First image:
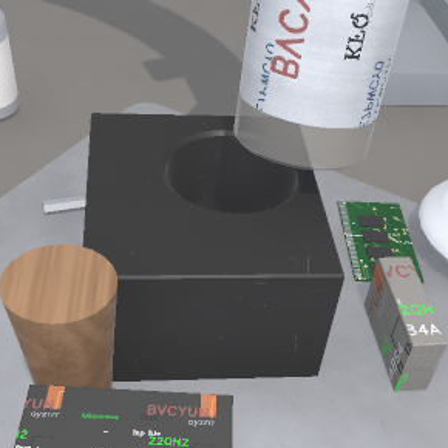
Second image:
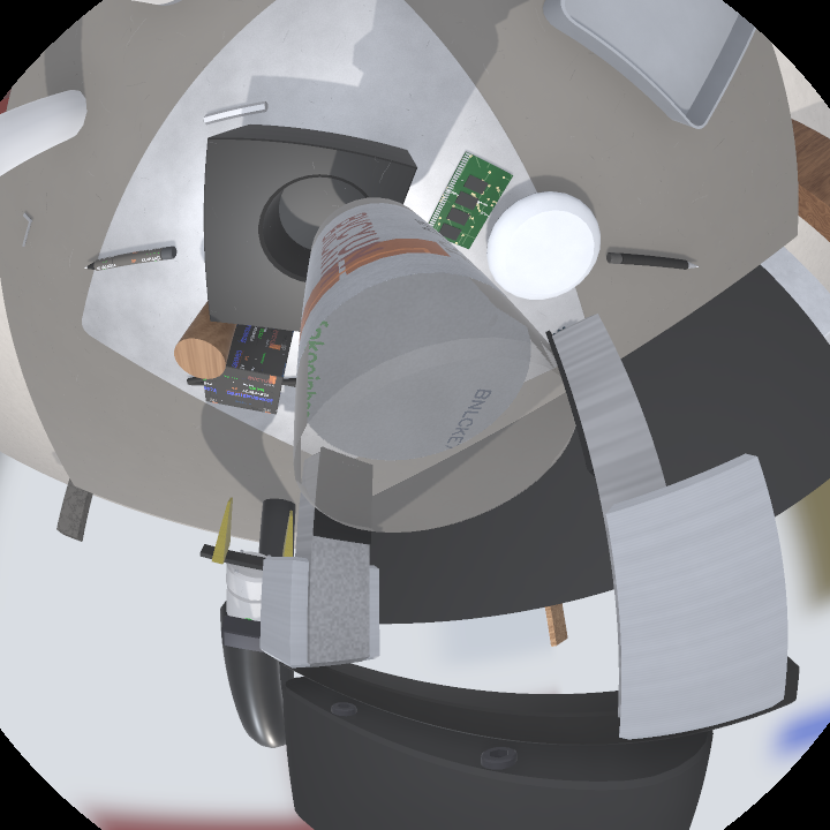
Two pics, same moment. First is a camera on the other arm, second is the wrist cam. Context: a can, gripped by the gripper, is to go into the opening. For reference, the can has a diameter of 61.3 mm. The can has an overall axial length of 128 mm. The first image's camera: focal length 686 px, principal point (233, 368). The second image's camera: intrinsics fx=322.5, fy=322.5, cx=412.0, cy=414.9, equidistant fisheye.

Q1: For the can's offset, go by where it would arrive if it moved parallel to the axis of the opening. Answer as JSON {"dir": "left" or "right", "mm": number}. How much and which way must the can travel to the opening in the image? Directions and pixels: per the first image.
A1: {"dir": "left", "mm": 29.2}
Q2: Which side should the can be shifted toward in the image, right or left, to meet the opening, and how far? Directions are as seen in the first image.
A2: Left, 29.2 mm
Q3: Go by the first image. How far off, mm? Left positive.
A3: -29.2 mm
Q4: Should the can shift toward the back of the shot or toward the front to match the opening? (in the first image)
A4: Toward the front
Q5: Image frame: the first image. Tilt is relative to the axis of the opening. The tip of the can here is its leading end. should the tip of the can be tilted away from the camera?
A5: yes
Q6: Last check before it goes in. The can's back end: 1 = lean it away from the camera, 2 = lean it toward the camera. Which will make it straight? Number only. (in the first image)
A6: 2
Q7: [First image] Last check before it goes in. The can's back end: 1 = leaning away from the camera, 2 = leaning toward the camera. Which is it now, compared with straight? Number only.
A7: 1
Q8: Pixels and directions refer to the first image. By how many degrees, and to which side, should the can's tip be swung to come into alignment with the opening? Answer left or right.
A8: 2.6 degrees, right
